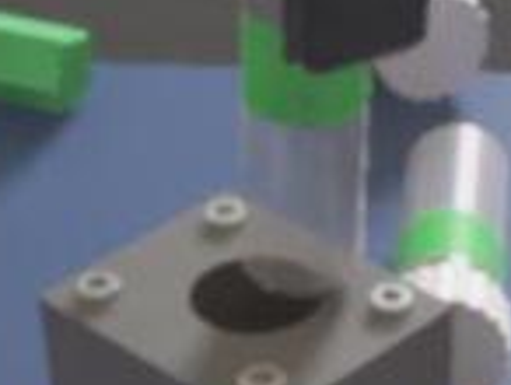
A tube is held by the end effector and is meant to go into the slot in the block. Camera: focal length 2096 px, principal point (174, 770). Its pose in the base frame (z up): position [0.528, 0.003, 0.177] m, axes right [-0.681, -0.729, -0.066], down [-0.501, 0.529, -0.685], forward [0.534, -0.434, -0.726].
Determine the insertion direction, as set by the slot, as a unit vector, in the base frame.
[0.00, 0.00, -1.00]
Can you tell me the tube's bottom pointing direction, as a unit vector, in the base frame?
[0.01, 0.04, -1.00]
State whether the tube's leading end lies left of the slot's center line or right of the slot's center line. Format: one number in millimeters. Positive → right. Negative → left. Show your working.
Bottom at (301, 266), slot at (256, 294)
Gap along the axis ≈ 2.0 mm
Pushed straight in, it lands at (302, 280)
Its miss has a component of 46.4 px right
Scale that way ≈ 7.94 px/mm
Offset = 46.4 / 7.94 = 5.8 mm
=> +5.8
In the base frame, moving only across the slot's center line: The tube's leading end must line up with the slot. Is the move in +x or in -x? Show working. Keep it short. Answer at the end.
Move right ≈ -5.8 mm, along [-0.69, -0.72, 0.00]
Move away from the camera ≈ -2.6 mm, along [0.72, -0.69, 0.00]
x: -5.8 × -0.69 + -2.6 × 0.72 = 2.1 mm
=> +x
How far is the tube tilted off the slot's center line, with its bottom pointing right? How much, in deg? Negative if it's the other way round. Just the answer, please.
-2
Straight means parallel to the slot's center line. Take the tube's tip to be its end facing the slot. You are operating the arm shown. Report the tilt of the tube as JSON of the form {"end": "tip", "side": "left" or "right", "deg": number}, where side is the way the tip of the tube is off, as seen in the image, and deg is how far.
{"end": "tip", "side": "left", "deg": 2}
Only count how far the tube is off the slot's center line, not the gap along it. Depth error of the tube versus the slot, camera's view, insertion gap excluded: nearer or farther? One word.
farther
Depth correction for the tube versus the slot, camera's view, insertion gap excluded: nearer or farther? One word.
nearer
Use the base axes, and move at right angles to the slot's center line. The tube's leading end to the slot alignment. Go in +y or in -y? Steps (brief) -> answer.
Move right ≈ -5.8 mm, along [-0.69, -0.72, 0.00]
Move away from the camera ≈ -2.6 mm, along [0.72, -0.69, 0.00]
y: -5.8 × -0.72 + -2.6 × -0.69 = 6.0 mm
=> +y
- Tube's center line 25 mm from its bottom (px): (304, 81)
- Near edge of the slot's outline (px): (256, 334)
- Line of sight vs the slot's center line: 56°
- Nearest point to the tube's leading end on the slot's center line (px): (255, 280)
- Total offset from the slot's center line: 6.4 mm
